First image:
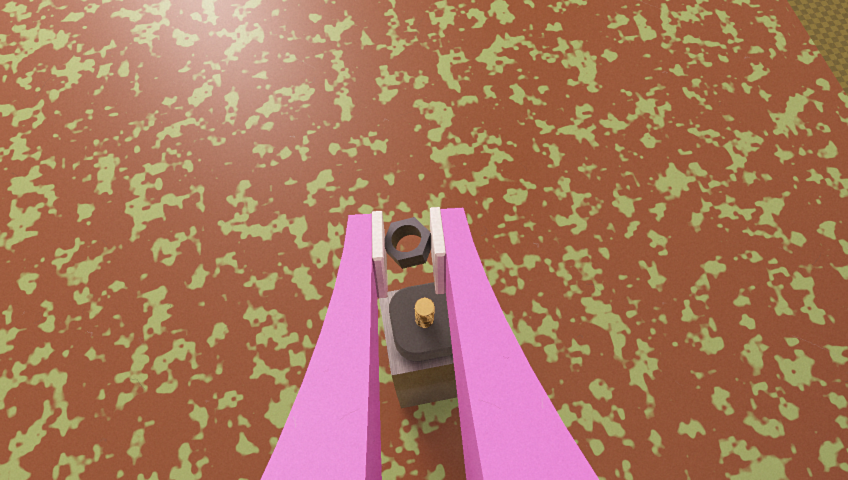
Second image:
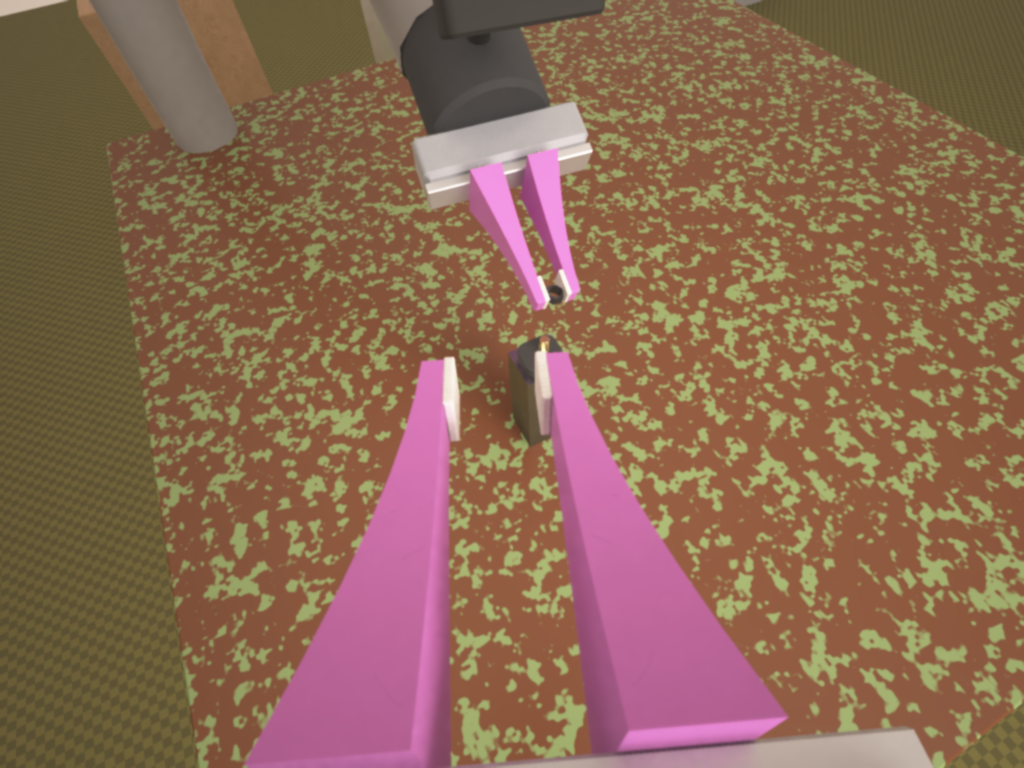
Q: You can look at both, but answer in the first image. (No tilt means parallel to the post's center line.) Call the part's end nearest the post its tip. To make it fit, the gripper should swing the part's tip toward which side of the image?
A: Left
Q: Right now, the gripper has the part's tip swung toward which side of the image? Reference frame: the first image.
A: Right
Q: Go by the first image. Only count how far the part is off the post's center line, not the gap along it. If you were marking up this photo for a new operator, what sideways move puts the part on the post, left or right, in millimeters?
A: Right, 3.1 mm
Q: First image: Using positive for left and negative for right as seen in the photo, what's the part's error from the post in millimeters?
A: +3.1 mm
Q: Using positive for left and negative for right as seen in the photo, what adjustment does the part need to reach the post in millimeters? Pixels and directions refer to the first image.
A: -3.1 mm
